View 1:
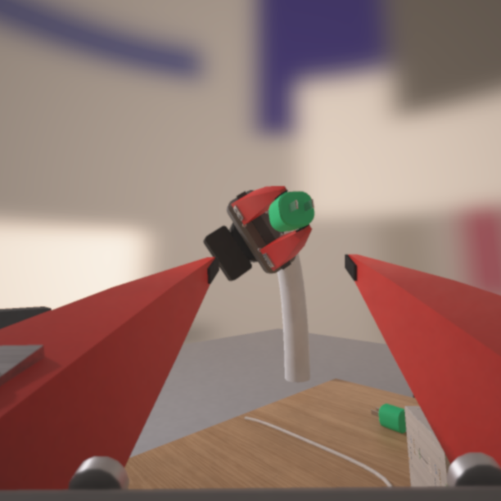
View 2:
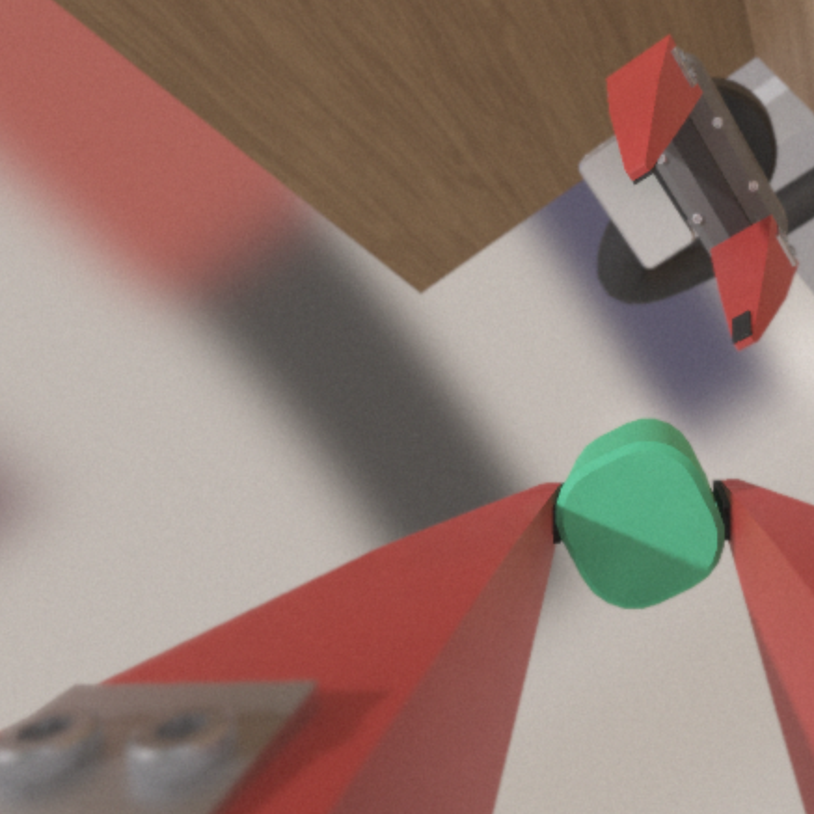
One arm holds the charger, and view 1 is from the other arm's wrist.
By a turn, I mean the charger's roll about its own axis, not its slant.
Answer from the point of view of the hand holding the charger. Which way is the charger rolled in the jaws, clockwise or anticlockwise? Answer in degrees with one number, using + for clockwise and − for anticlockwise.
-26
